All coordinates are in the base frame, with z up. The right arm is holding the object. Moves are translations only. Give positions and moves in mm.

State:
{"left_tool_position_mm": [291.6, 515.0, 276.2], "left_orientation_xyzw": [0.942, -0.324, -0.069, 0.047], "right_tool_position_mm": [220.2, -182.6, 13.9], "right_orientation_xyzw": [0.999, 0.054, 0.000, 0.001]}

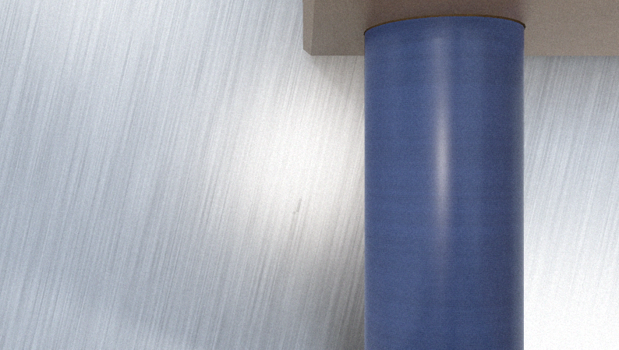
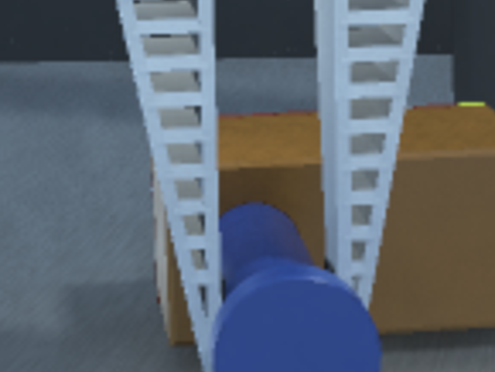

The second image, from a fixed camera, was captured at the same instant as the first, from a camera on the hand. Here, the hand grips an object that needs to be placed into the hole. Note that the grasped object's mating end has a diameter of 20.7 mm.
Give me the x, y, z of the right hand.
[220.2, -182.6, 13.9]

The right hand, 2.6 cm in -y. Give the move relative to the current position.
[0.0, -26.0, 0.0]
